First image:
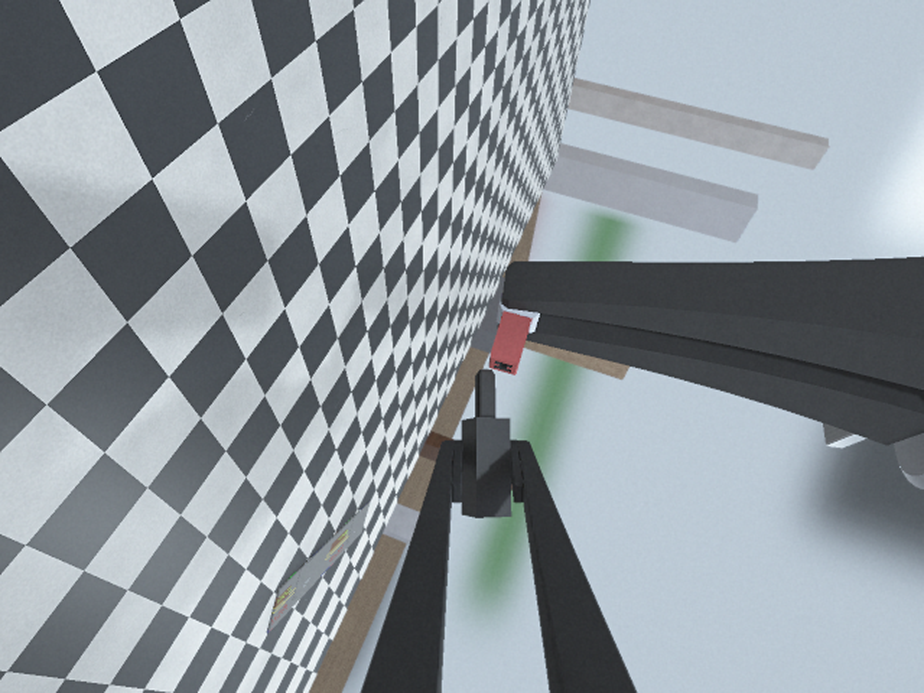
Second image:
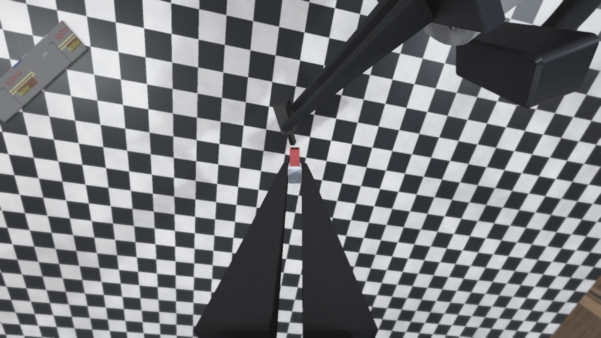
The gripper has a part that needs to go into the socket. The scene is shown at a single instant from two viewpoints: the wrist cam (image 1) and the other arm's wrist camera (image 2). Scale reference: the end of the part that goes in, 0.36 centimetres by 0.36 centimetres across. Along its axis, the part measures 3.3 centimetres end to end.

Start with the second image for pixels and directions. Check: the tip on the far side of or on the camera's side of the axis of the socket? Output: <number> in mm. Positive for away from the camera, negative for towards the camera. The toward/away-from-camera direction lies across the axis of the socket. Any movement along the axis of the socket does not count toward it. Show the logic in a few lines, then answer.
The second image: tip at [293, 144], socket at [294, 148]
The first image: tip at [485, 369], socket at [502, 366]
Let g be the gap along the axis, d the offset away from the second image's camera, and s the offset to the right in the second image
s ≈ -0.8 mm
In the second image it looks 2.7 mm out along the axis: 0.95 g + 0.31 d = 2.7
In the first image it looks -3.8 mm across the axis (right is positive): -1.0 d - 0.06 s = -3.8
Solving: g = 1.6 mm, d = 3.8 mm
Answer: 3.8
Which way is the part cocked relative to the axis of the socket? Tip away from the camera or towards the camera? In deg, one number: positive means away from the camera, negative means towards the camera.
16
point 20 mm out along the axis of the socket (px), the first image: [479, 447]
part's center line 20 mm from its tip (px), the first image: [485, 457]
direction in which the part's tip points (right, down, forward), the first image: [0.00, -0.98, 0.21]
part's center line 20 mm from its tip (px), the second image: [286, 120]
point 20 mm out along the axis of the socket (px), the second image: [294, 120]
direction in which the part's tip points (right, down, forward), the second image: [0.22, 0.74, 0.63]
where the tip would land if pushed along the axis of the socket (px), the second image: [293, 146]
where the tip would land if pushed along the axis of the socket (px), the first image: [486, 363]
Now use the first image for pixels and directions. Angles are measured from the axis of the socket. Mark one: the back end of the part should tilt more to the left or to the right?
left
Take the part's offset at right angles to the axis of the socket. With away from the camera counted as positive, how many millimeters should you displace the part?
-1.1 mm
